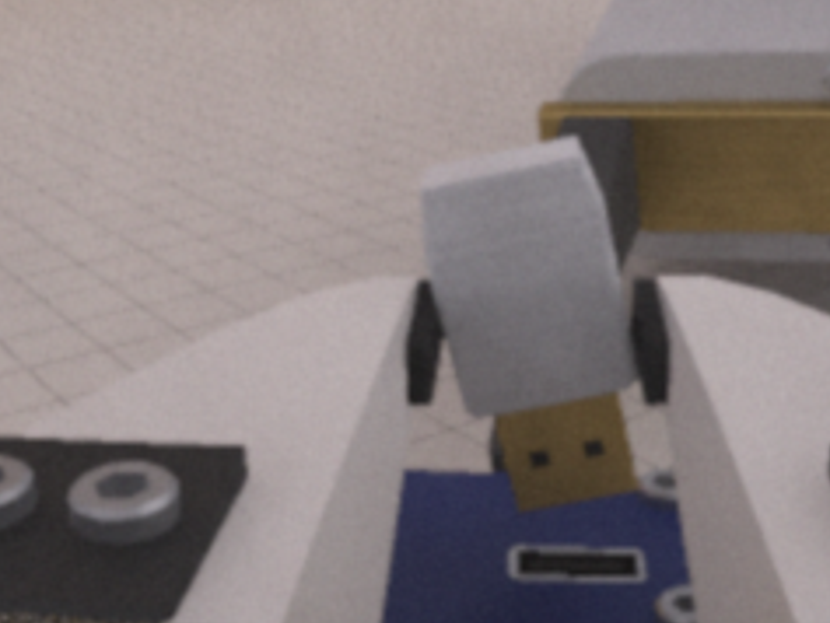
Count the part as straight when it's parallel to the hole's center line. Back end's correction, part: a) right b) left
a

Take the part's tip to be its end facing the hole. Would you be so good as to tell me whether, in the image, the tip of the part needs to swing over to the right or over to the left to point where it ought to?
It needs to swing 14° over to the left.

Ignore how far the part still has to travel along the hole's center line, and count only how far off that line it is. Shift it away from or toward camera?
Toward
